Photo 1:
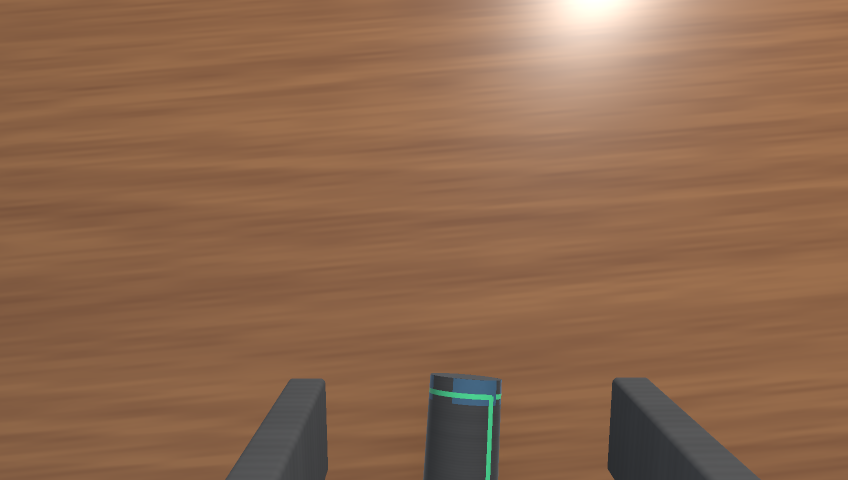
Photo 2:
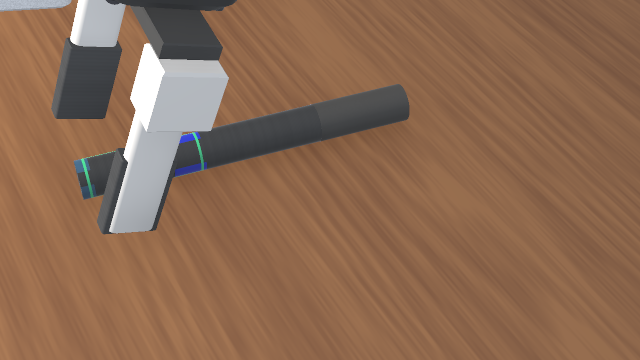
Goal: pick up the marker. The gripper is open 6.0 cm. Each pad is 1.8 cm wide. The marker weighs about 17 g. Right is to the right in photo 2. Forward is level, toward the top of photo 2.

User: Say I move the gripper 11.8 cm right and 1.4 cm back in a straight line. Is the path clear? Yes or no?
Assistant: No
